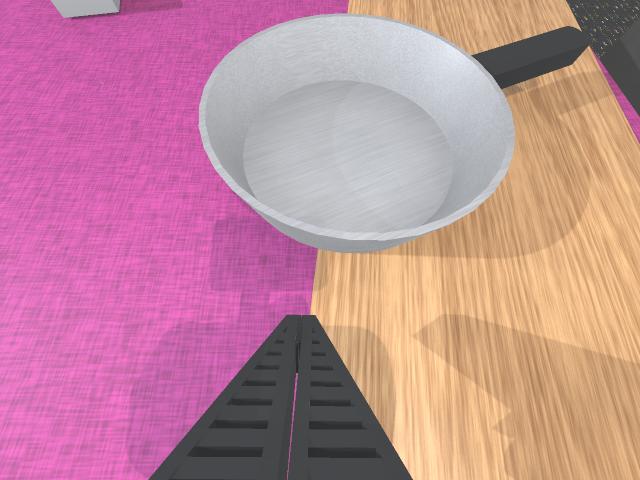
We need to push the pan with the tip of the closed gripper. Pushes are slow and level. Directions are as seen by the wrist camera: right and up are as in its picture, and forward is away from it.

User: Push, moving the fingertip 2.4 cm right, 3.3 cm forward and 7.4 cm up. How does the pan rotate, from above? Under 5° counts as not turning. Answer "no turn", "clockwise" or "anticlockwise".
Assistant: no turn
